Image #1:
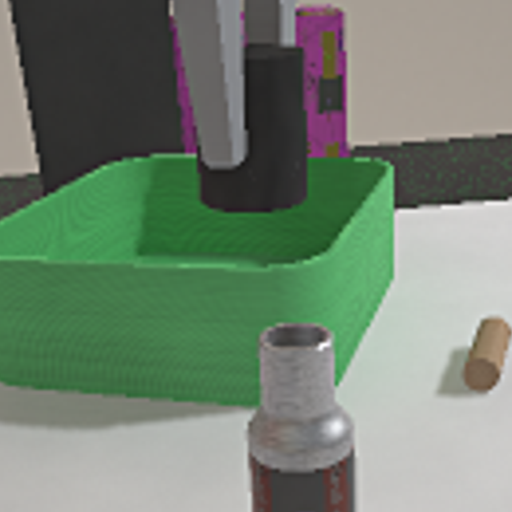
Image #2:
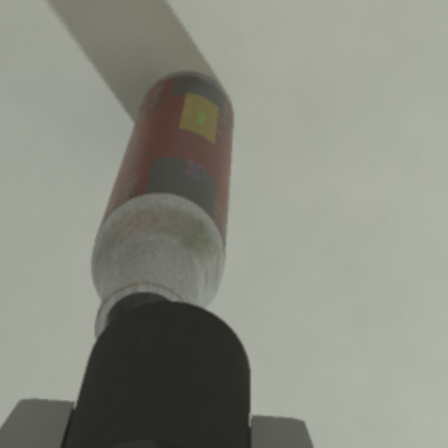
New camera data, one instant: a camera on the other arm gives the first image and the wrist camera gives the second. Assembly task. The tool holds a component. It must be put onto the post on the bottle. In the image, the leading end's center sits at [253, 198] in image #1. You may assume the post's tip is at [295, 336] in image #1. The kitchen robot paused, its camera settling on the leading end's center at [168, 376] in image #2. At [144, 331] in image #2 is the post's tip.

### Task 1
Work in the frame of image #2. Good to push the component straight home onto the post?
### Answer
No. Move the component 4 mm left and 9 mm farther from the camera. Then slide it straight on.
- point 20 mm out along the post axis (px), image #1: [289, 231]
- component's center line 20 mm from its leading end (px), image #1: [248, 82]
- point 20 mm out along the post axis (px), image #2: [127, 416]
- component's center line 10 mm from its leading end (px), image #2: [161, 431]
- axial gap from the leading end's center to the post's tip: 24 mm
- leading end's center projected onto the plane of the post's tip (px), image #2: [182, 278]
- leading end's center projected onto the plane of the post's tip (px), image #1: [262, 323]
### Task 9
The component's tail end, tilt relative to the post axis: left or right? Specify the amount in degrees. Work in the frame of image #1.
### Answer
right, 2°
